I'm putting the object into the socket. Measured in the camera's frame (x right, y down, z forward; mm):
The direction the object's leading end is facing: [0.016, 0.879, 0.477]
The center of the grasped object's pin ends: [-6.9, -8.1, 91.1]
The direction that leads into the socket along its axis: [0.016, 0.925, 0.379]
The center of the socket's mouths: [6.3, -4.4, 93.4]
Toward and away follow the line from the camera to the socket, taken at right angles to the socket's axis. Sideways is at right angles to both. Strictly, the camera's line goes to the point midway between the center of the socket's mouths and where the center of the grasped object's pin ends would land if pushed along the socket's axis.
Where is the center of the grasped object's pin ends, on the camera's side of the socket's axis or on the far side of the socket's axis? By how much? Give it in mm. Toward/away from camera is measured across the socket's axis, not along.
0.6 mm to the camera's side
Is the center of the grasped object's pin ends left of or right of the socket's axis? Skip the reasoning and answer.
left
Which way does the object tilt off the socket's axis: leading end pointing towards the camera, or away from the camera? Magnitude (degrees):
6.2 degrees away
